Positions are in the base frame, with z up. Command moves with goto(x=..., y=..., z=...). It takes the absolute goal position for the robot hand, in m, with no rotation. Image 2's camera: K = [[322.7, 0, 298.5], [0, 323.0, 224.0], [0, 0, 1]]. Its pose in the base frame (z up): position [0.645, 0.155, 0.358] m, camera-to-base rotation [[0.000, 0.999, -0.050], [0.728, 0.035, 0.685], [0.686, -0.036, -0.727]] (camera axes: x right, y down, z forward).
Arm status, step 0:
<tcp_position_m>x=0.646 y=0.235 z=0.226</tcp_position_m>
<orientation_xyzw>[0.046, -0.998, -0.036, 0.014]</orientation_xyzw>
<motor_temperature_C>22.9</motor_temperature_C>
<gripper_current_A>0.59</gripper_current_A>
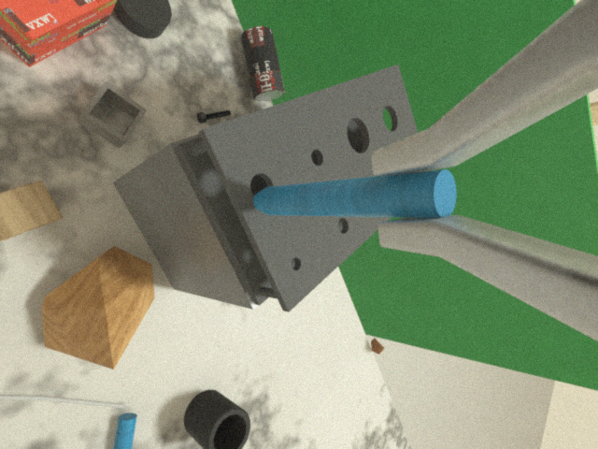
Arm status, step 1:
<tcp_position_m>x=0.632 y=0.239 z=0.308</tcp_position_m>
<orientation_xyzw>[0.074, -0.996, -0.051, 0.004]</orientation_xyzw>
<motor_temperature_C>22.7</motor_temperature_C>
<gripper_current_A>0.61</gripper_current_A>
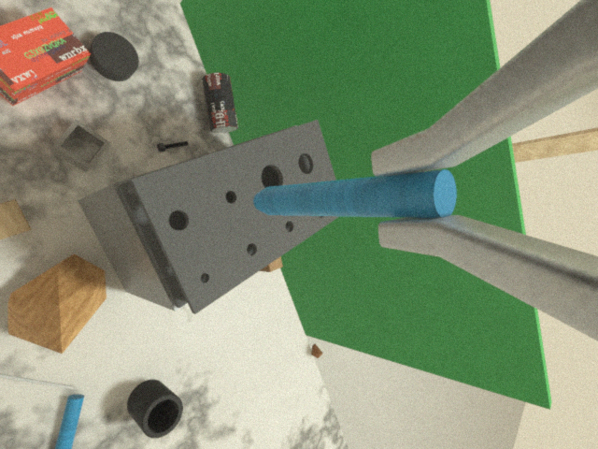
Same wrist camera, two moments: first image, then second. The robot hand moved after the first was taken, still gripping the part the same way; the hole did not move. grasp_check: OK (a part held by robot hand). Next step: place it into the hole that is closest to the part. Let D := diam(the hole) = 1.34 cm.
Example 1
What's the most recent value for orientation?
[0.074, -0.996, -0.051, 0.004]

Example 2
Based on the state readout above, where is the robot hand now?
x=0.632 y=0.239 z=0.308
